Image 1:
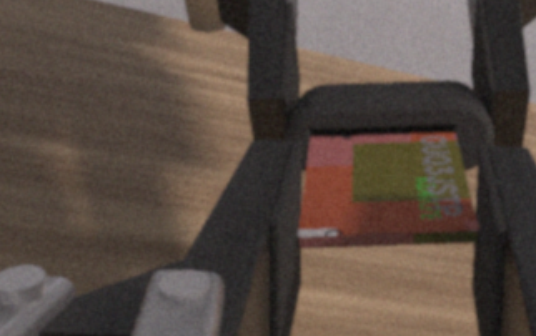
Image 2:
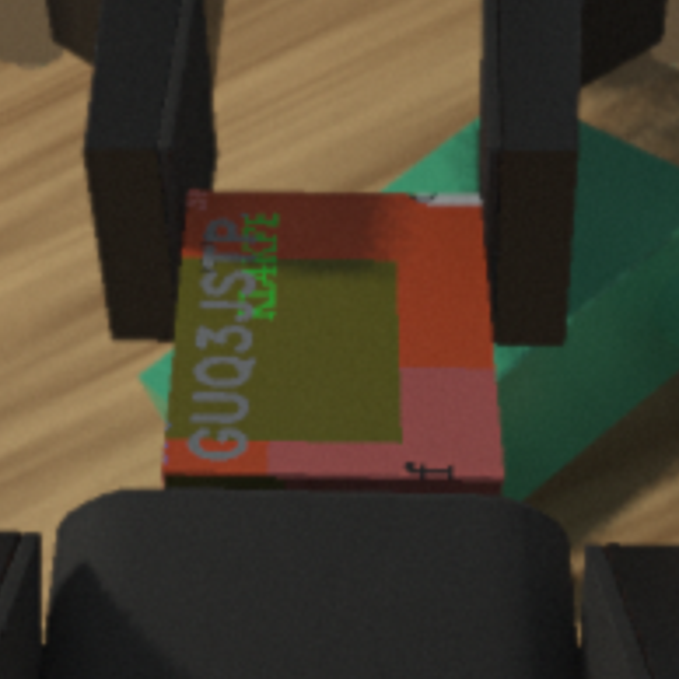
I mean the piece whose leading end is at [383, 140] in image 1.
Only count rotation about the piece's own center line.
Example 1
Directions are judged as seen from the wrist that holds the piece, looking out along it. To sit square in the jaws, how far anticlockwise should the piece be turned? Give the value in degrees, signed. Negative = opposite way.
-3
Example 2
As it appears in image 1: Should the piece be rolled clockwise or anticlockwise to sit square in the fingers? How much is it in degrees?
clockwise, 3 deg
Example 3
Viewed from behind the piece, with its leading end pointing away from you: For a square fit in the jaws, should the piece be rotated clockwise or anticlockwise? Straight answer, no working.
clockwise
